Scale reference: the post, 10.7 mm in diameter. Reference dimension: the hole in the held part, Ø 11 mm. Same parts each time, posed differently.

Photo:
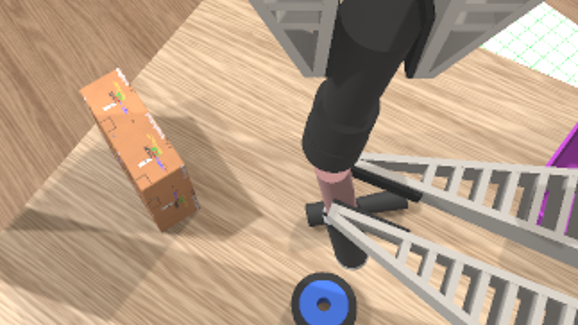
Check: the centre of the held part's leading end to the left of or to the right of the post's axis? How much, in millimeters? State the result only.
right, 1.3 mm

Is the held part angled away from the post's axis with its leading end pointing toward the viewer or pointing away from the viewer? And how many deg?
away, 3°

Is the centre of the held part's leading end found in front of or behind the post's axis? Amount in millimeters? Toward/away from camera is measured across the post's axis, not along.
in front, 5.1 mm
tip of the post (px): [331, 165]
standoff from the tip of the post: 30.6 mm

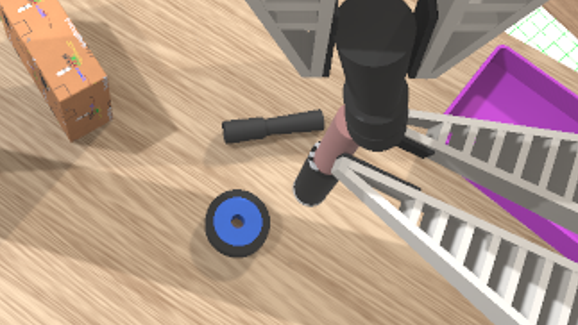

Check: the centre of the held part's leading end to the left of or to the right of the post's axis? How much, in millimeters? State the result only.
right, 3.9 mm

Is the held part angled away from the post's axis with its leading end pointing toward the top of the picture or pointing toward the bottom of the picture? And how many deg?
0°

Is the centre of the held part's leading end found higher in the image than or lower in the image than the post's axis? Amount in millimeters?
lower, 3.2 mm
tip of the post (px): [354, 120]
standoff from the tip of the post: 10.3 mm

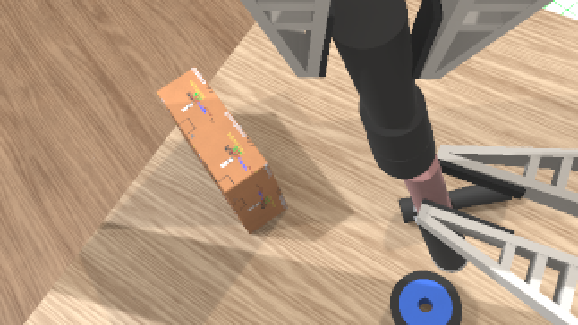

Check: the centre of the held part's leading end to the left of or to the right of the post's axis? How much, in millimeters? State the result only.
left, 2.3 mm

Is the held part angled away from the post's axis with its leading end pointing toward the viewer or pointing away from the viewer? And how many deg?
toward, 2°

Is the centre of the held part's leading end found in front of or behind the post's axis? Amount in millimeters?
behind, 0.5 mm
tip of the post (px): [418, 162]
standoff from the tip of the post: 10.4 mm

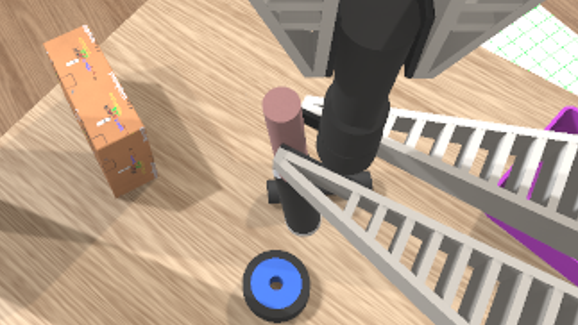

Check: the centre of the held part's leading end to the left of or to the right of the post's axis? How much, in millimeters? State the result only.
right, 16.0 mm

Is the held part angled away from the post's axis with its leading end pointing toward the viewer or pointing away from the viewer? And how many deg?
away, 1°

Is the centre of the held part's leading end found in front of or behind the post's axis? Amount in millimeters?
in front, 14.2 mm
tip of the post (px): [281, 104]
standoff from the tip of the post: 0.8 mm

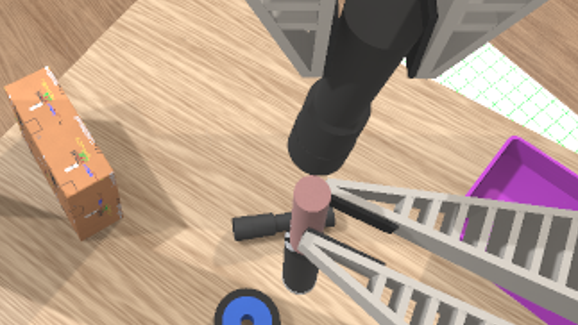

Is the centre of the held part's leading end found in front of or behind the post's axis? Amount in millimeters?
behind, 4.5 mm
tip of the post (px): [312, 193]
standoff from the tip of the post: 24.6 mm

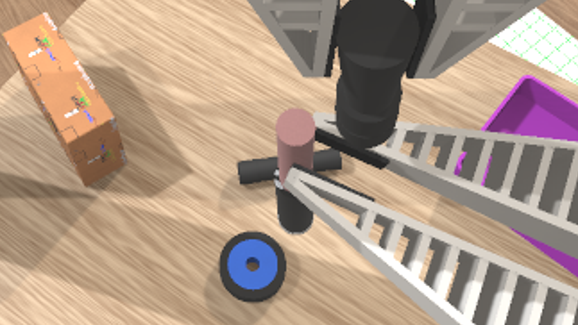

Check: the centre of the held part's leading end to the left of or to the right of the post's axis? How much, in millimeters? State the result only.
right, 18.0 mm

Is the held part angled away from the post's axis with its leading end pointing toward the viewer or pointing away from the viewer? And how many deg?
away, 6°

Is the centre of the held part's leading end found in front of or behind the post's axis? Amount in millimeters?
behind, 4.0 mm
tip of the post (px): [295, 126]
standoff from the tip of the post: 2.8 mm

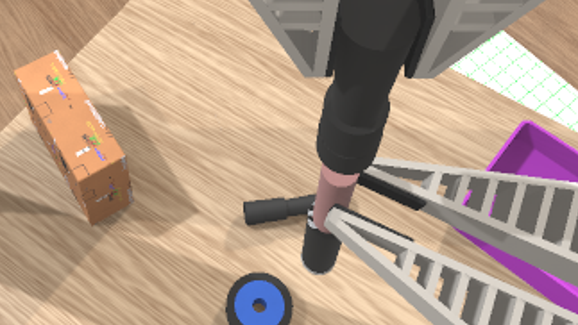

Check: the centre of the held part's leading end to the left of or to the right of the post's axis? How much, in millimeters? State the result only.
0.0 mm

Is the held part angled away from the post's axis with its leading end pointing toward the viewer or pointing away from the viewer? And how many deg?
0°

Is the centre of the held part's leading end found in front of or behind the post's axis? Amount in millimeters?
0.0 mm
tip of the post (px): [340, 168]
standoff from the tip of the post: 17.7 mm

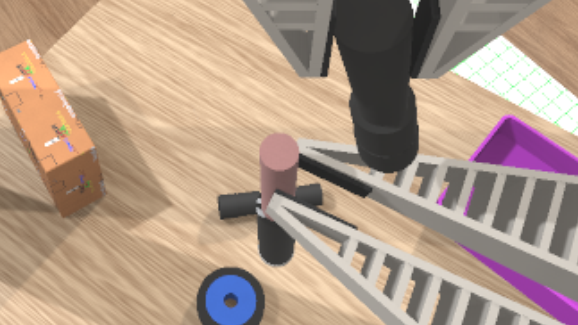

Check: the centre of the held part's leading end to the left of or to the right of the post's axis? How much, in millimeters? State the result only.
right, 27.2 mm

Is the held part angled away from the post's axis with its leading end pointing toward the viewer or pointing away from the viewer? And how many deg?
away, 3°
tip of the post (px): [279, 151]
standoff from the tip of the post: 5.9 mm
